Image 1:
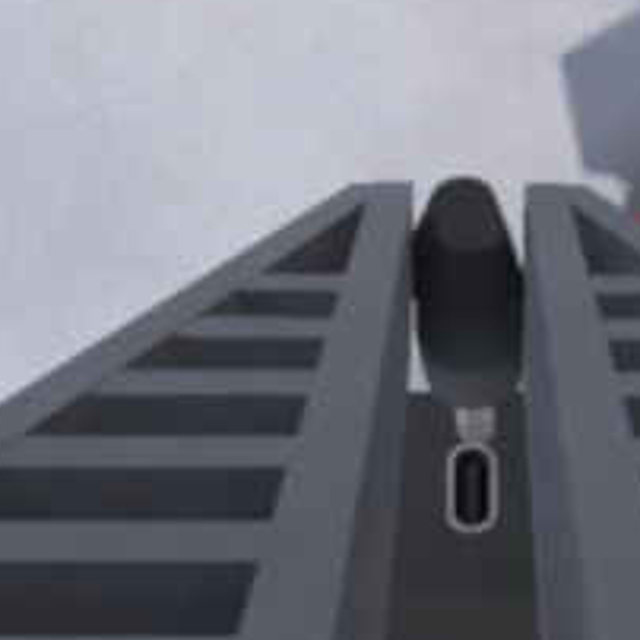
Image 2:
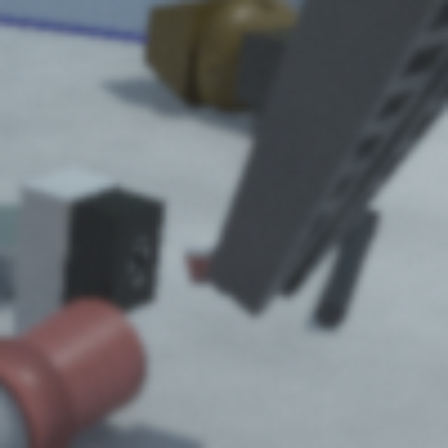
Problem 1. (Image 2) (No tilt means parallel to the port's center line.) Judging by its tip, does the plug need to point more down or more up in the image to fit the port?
up

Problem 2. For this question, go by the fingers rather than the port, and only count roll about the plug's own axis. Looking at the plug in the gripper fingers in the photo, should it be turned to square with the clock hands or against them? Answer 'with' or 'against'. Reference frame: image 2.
with

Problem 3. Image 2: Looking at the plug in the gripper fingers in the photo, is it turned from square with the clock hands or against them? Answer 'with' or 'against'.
against

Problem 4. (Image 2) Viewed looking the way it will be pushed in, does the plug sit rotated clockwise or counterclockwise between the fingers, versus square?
counterclockwise

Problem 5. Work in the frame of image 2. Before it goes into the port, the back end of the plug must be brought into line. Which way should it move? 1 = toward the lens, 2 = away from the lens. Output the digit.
2

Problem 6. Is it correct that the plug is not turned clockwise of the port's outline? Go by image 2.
Yes

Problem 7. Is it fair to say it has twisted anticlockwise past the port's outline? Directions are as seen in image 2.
Yes

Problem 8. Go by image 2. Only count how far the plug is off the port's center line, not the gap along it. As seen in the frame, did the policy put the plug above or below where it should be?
Above

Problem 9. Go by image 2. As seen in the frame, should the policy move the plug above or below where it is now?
Below
